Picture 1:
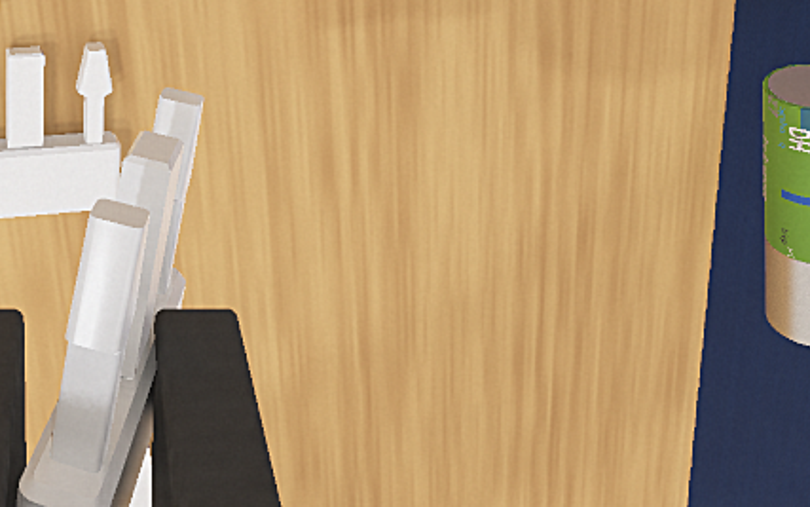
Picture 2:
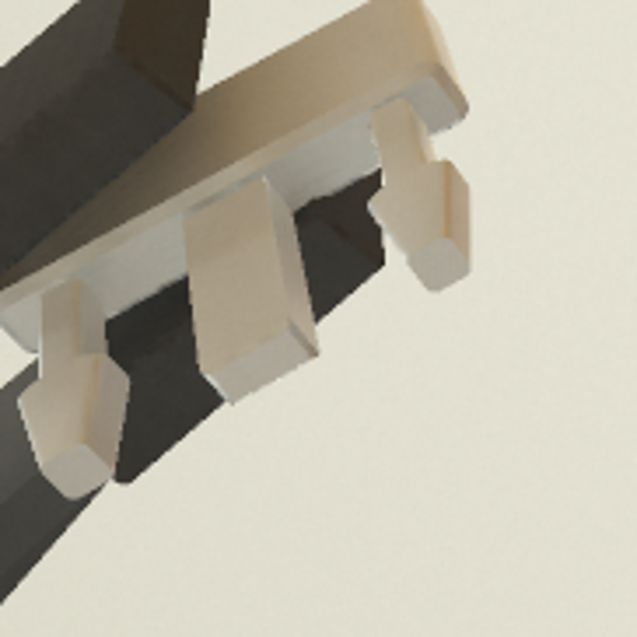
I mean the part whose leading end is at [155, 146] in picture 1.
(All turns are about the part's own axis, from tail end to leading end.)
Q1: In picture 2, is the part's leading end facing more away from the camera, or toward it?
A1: toward
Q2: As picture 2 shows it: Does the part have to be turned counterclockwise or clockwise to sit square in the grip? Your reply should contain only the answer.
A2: counterclockwise
